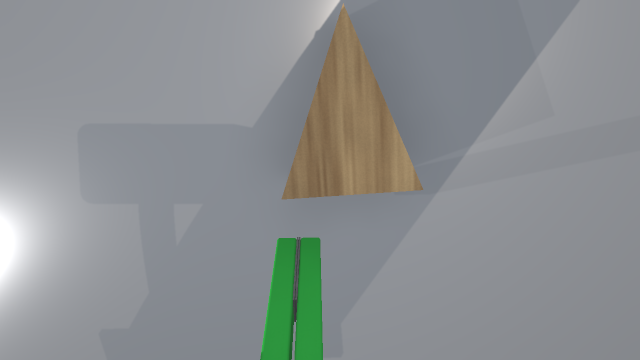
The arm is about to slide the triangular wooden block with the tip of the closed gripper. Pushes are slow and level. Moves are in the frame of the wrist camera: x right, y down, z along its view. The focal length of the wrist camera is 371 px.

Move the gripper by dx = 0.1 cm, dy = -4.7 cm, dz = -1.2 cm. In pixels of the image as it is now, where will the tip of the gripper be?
(300, 151)

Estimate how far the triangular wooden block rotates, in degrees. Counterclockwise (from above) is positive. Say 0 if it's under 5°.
-25

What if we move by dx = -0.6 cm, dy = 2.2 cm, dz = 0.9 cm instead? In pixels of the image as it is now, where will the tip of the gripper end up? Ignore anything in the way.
(289, 286)
